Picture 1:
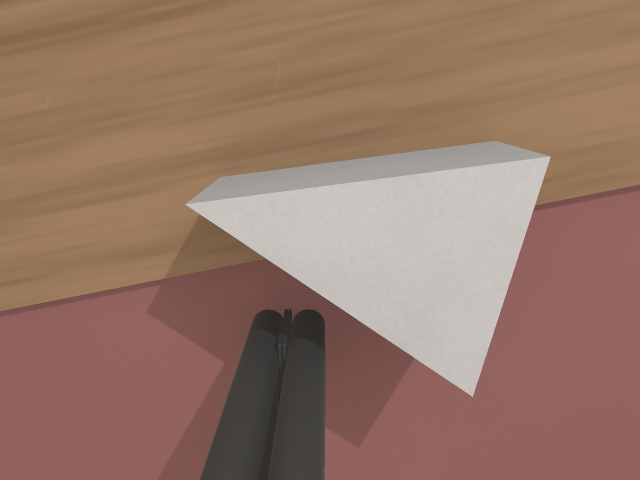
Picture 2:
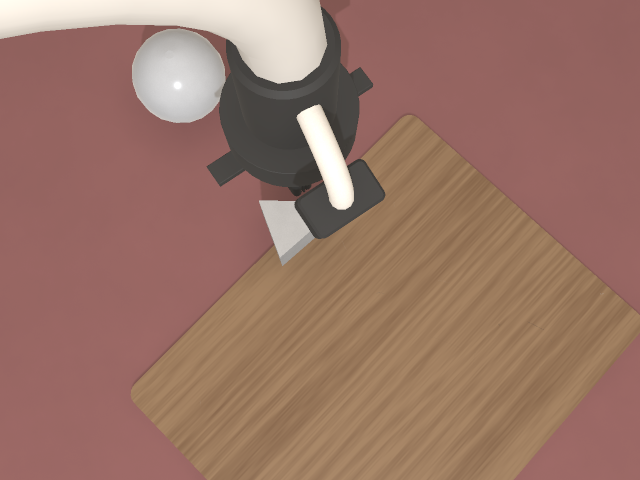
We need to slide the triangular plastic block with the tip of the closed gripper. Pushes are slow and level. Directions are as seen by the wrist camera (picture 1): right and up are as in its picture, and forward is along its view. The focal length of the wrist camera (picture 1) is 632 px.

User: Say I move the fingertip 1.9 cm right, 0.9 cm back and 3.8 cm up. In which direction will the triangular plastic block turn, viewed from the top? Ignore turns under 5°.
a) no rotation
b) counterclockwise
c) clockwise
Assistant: c
